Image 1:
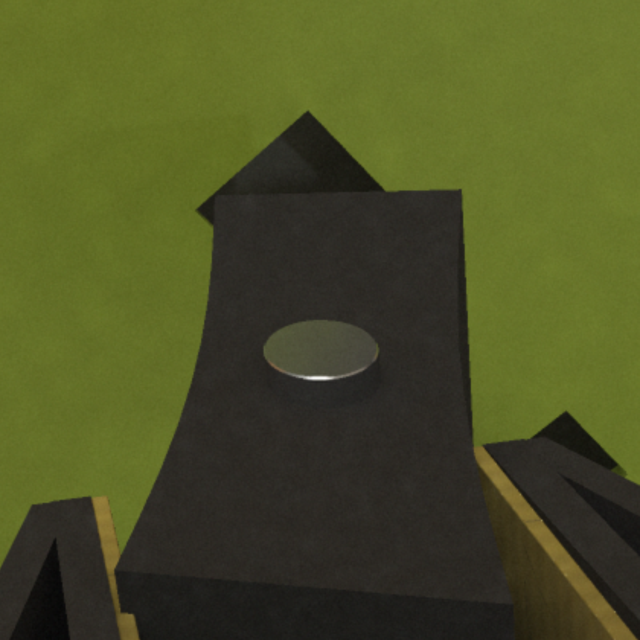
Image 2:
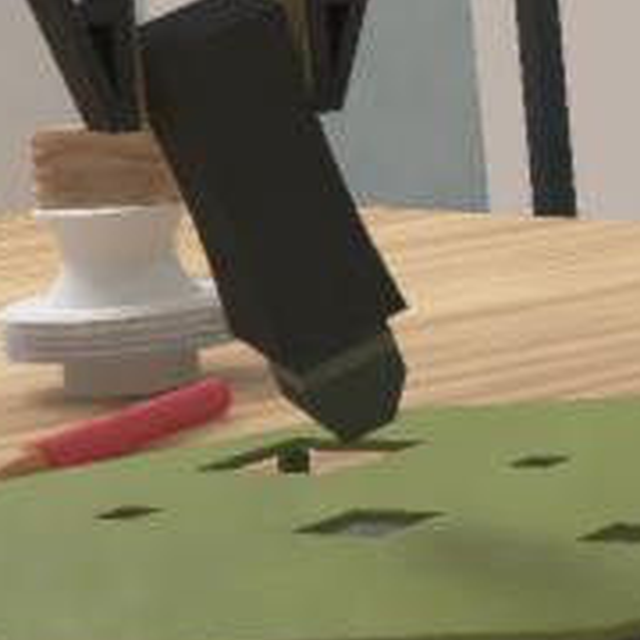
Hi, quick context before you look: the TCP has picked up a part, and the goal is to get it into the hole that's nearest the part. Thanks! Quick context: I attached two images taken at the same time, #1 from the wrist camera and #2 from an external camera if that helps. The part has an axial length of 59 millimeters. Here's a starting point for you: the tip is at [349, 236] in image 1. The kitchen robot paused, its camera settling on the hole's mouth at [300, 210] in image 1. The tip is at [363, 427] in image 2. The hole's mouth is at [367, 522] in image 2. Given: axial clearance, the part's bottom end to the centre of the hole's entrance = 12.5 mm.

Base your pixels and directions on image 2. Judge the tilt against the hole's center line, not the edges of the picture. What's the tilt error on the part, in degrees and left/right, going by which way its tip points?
16.3° right
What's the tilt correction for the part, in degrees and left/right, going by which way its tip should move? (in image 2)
16.3° left
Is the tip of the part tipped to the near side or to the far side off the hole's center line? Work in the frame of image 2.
Far side
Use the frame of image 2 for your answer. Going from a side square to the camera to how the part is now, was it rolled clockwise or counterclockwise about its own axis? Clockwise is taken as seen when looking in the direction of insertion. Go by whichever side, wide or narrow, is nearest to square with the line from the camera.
Counterclockwise
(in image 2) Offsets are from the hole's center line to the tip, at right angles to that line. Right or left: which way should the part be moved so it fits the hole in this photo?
left
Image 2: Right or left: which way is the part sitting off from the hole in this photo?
right
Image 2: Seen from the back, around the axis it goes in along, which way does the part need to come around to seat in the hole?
Counterclockwise
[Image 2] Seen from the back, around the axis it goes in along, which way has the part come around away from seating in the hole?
Clockwise
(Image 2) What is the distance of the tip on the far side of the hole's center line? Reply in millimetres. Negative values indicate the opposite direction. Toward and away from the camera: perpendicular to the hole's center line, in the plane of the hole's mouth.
+2
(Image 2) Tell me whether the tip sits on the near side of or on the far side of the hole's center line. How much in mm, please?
Far side, 2 mm
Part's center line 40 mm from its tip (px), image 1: [334, 530]
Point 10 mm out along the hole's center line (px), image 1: [329, 247]
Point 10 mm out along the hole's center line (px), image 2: [360, 448]
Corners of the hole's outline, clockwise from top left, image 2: [287, 532], [355, 509], [445, 512], [378, 536]
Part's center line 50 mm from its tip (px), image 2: [217, 84]
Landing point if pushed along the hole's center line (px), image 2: [372, 519]
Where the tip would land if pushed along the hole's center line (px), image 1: [311, 192]
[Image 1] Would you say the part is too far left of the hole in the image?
No
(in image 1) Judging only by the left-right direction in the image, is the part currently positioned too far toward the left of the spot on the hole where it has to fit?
No
